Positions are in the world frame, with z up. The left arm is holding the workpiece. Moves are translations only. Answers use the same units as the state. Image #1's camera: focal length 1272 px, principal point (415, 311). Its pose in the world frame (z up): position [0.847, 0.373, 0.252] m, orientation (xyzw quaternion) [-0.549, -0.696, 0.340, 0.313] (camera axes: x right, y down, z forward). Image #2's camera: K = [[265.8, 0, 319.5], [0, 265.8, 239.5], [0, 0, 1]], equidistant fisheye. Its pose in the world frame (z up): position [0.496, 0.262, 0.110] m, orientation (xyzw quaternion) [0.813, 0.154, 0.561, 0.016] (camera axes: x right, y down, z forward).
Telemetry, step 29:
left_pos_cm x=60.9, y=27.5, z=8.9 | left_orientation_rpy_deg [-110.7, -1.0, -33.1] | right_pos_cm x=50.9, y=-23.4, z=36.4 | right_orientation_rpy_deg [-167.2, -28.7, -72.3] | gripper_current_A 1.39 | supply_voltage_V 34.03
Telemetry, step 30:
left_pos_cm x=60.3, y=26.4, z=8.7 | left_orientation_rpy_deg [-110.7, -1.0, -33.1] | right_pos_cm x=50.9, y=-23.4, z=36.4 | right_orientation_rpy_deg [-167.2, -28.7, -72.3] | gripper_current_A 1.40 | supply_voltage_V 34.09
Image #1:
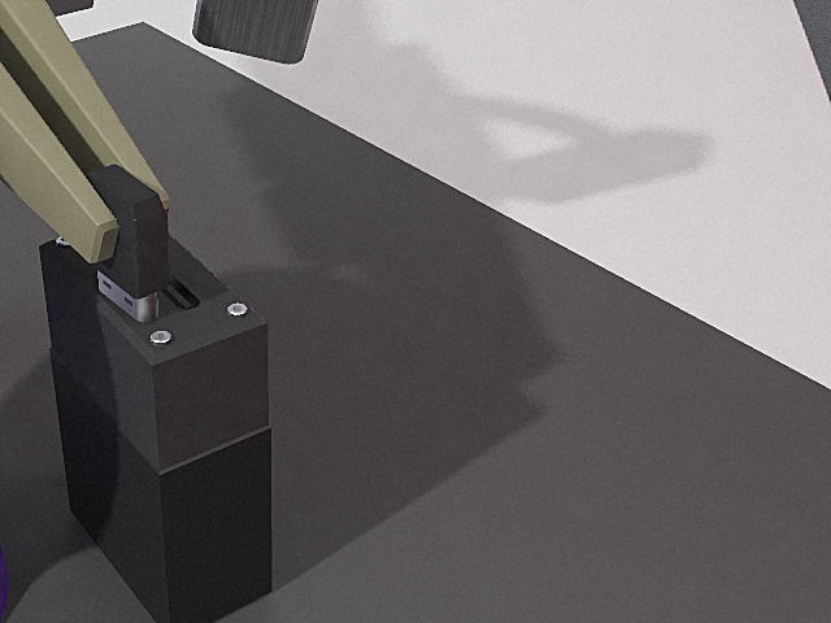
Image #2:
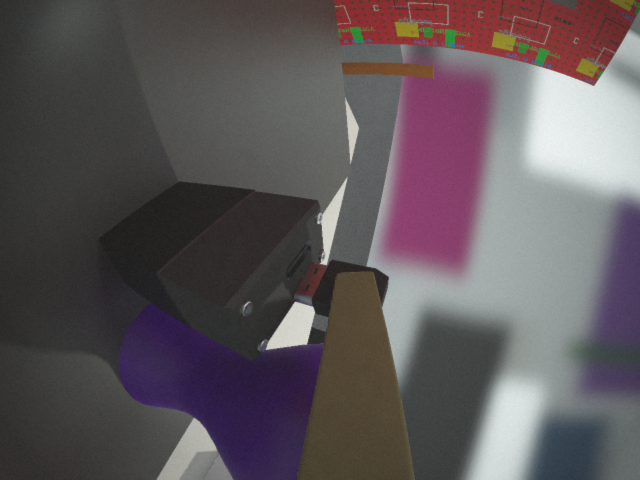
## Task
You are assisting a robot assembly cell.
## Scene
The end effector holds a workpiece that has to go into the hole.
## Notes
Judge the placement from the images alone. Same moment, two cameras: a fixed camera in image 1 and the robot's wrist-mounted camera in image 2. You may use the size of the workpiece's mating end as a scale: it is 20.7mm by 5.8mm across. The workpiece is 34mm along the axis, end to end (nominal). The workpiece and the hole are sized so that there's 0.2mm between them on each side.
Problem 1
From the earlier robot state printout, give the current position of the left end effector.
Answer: x=60.3, y=26.4, z=8.7
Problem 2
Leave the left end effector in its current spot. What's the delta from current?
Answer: x=0.0, y=0.0, z=0.0
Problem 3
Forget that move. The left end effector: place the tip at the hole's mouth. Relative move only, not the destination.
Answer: x=-1.0, y=0.8, z=0.0
